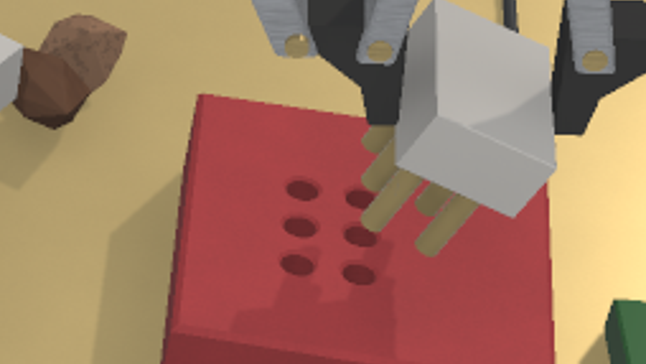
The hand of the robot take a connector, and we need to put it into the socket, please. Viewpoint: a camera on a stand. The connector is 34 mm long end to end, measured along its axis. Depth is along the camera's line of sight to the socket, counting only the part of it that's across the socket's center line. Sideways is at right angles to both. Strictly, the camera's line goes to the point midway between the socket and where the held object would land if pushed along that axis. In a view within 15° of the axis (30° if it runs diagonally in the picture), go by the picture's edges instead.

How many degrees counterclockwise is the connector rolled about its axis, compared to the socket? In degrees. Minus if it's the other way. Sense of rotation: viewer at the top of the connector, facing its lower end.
1

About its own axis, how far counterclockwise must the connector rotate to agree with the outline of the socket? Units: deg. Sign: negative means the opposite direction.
-1

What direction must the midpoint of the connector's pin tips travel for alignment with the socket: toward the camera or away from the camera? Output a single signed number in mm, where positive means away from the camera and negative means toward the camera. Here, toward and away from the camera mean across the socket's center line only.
0

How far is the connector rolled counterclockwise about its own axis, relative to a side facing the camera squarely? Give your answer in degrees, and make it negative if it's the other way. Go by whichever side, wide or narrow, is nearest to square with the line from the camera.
24

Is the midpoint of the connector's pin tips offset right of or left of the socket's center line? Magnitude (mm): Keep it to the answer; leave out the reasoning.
11 mm right

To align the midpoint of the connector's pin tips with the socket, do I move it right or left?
left

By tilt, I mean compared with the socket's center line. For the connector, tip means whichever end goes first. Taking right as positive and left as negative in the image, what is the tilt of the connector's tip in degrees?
-21°
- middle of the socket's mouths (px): (330, 229)
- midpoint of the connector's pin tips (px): (398, 195)
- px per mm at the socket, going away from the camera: 3.1
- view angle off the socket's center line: 52°

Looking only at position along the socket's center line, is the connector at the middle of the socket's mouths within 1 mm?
no
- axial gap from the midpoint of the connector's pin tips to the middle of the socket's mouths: 12 mm
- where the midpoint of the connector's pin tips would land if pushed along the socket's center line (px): (386, 243)
